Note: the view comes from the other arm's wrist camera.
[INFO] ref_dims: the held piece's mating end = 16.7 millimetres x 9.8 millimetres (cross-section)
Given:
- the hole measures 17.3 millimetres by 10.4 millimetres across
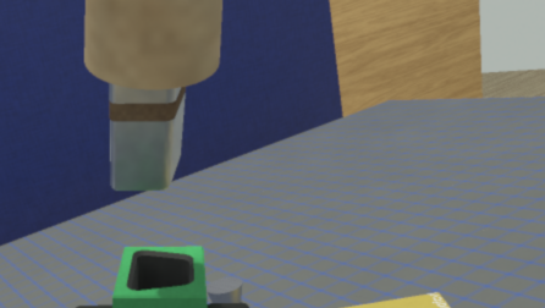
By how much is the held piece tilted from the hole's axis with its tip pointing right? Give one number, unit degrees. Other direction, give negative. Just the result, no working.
-3.2
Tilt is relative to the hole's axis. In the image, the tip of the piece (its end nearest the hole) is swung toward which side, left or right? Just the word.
left
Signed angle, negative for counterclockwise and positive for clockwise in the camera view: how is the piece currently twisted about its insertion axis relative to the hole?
9.0°
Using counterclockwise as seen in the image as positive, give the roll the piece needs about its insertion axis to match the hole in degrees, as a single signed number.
9.0
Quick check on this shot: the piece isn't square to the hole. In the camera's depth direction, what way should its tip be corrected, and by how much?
Toward the camera, 17.1°
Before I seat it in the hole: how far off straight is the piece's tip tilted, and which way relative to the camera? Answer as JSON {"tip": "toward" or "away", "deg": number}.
{"tip": "away", "deg": 17.1}
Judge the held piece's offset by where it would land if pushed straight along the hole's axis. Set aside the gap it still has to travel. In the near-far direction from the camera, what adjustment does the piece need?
Move it nearer the camera.
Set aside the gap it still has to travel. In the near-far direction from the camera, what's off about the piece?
It's too far from the camera.
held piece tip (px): [148, 169]
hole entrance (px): [161, 268]
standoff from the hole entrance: 18.6 mm
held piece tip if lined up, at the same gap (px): [160, 170]
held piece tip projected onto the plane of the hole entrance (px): [150, 266]
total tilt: 17.3 degrees
